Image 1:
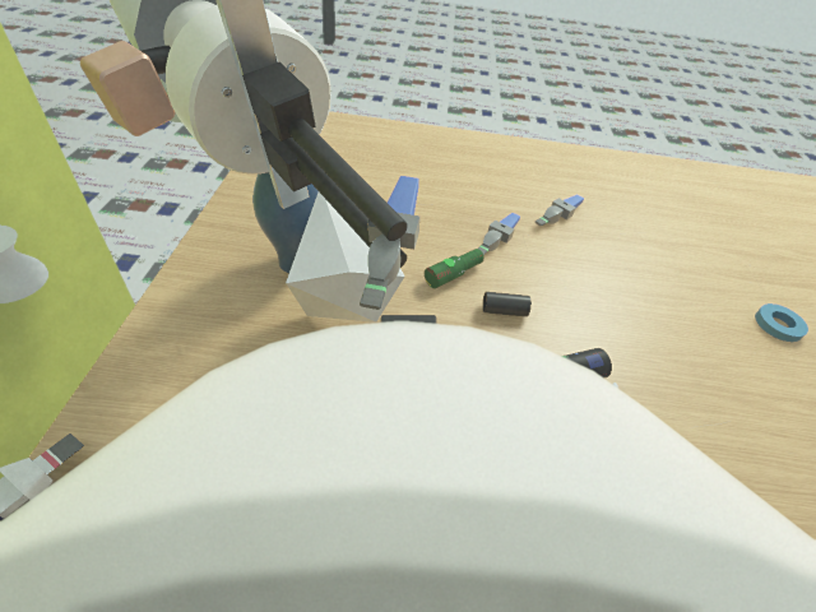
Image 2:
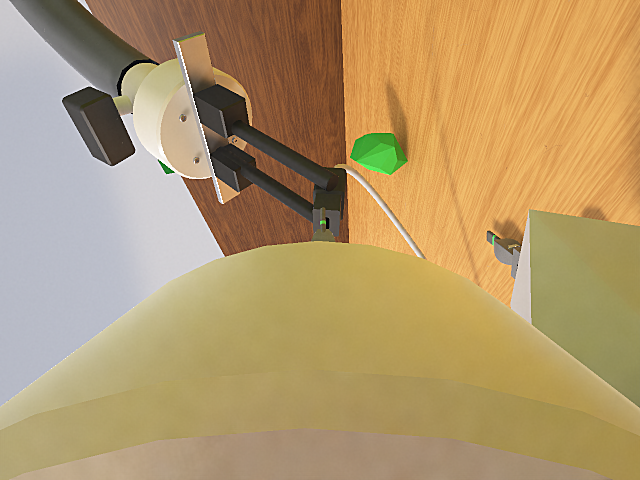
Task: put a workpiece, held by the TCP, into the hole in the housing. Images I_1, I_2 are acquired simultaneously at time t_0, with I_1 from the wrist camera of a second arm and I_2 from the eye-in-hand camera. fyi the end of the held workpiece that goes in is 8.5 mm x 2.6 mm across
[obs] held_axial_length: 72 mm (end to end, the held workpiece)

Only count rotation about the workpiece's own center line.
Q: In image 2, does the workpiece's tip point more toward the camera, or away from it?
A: Away

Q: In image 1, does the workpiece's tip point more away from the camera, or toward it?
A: Toward
